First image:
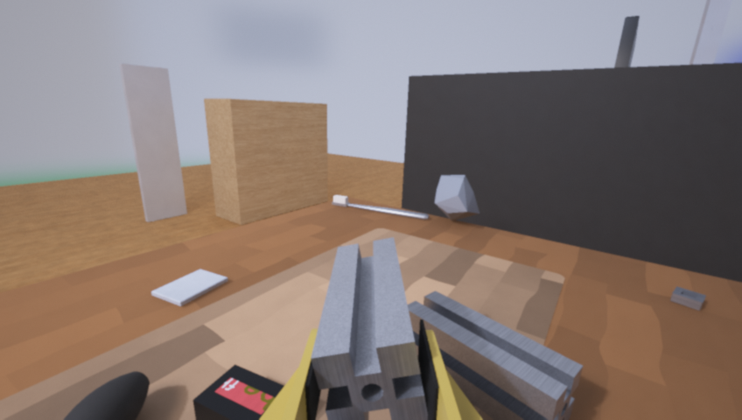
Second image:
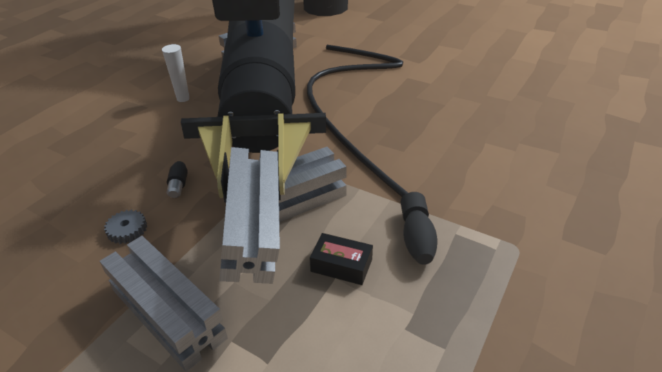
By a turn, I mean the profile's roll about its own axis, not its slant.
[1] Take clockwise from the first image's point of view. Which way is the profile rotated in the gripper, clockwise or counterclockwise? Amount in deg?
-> Counterclockwise, 11°

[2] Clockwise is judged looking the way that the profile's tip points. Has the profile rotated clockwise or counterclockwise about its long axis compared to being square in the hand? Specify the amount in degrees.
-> Counterclockwise, 11°

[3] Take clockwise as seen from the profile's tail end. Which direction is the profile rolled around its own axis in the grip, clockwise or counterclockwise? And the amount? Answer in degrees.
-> Counterclockwise, 11°

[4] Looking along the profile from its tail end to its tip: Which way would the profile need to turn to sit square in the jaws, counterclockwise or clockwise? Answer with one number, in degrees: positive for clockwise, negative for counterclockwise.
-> 11
